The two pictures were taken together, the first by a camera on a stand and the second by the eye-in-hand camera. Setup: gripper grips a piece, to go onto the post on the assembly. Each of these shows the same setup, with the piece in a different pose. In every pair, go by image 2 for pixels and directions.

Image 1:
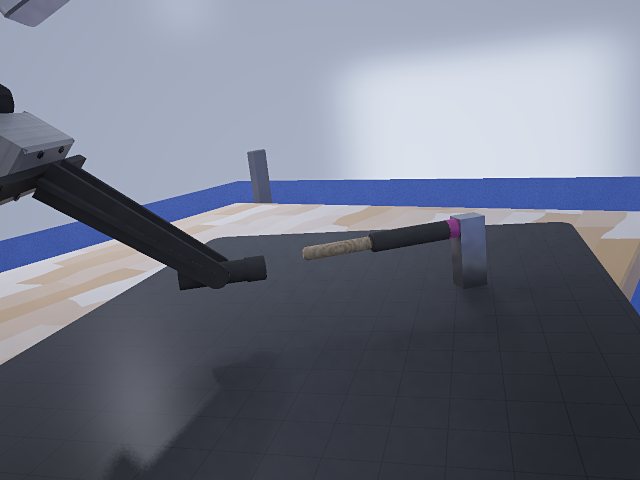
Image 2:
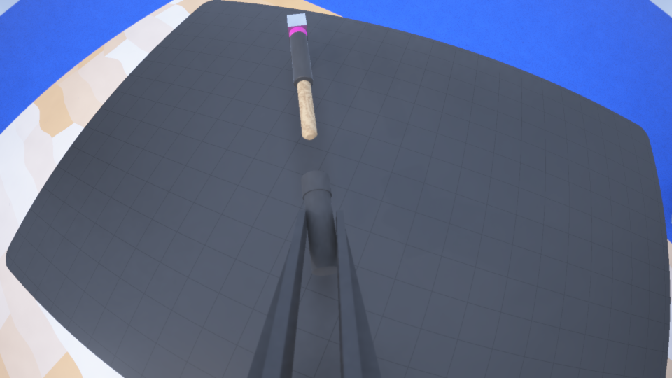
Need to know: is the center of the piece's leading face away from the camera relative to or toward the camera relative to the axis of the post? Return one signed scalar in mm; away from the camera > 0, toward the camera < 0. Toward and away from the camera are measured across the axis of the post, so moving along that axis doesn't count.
4.2

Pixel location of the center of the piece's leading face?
(315, 178)

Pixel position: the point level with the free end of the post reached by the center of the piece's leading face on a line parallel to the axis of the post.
(310, 141)

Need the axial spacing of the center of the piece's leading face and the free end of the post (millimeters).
25.9

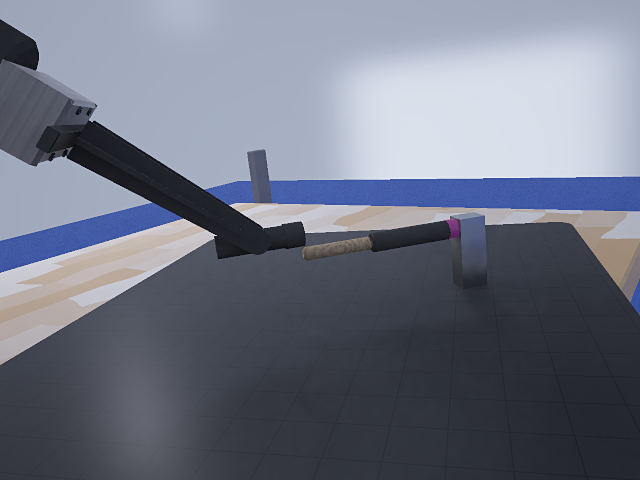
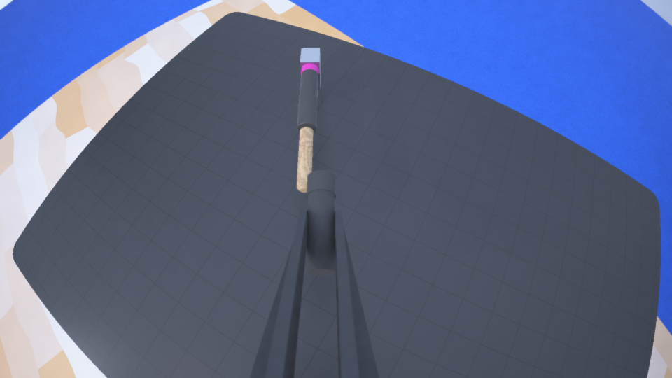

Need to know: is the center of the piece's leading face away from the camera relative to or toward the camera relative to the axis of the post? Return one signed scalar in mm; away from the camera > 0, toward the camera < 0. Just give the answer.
-16.9

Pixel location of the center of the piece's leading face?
(321, 177)

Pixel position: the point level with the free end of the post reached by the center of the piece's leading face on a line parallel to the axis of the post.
(321, 176)

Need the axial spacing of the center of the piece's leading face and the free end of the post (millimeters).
0.6

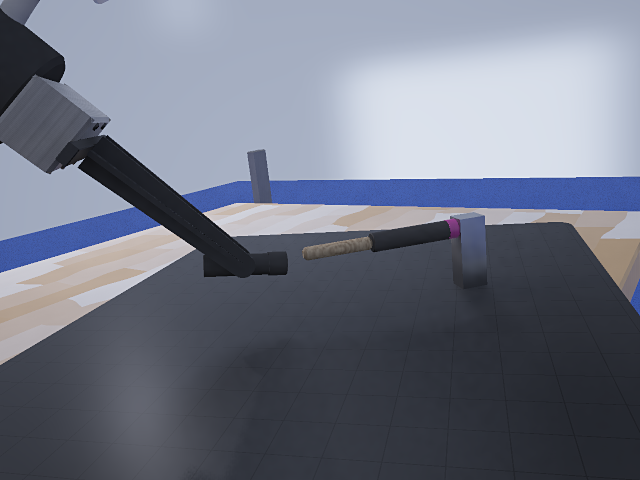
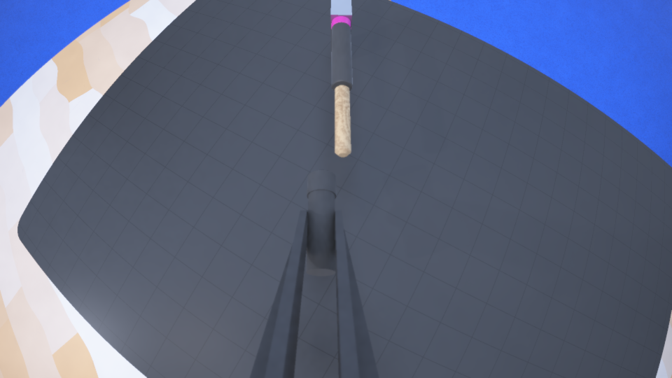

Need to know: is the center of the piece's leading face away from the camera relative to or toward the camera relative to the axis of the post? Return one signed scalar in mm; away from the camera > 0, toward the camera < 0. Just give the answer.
7.1

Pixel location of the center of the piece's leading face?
(321, 177)

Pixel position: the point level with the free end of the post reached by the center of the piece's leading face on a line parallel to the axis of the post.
(322, 160)

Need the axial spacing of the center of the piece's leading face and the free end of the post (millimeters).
10.1

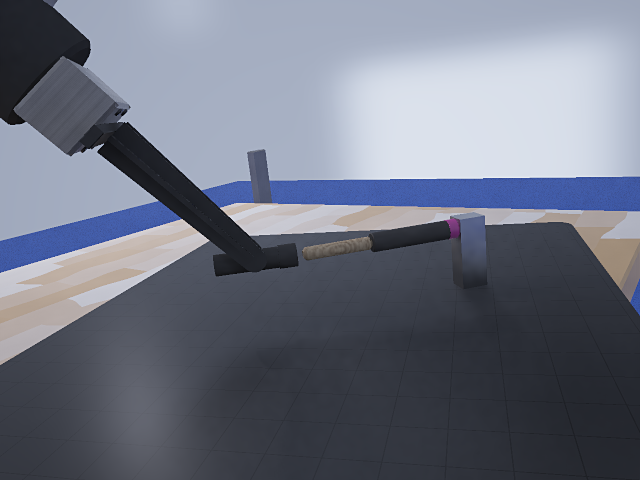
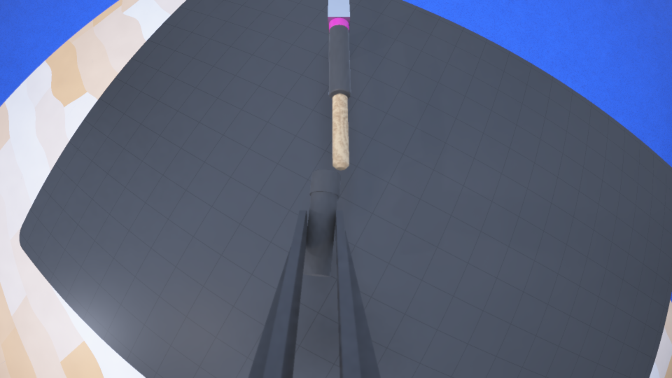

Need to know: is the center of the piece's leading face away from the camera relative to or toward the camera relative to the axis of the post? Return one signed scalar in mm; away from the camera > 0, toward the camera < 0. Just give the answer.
1.4

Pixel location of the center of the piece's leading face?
(326, 174)

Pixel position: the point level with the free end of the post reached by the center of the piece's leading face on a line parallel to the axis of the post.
(326, 169)

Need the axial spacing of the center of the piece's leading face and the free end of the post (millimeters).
2.9

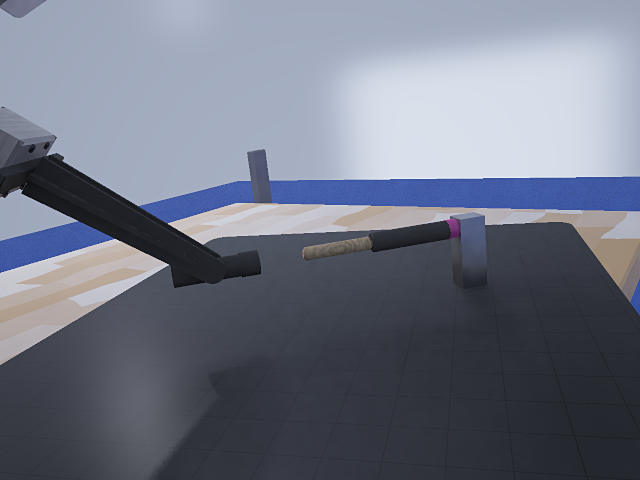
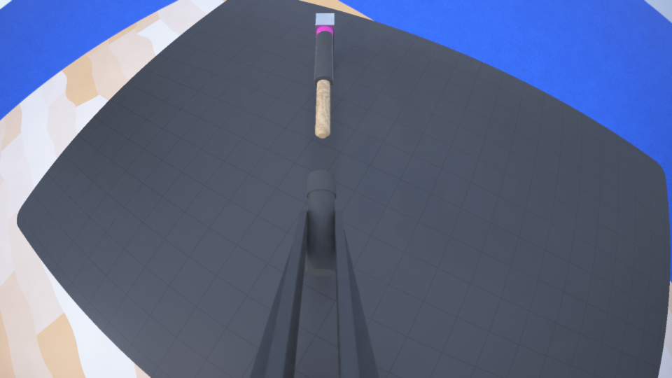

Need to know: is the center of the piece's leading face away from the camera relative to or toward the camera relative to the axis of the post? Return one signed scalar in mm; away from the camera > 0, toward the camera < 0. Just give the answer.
0.0

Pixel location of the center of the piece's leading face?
(321, 177)

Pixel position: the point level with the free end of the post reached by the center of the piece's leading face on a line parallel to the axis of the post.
(322, 135)

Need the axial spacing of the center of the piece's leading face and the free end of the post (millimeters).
29.1
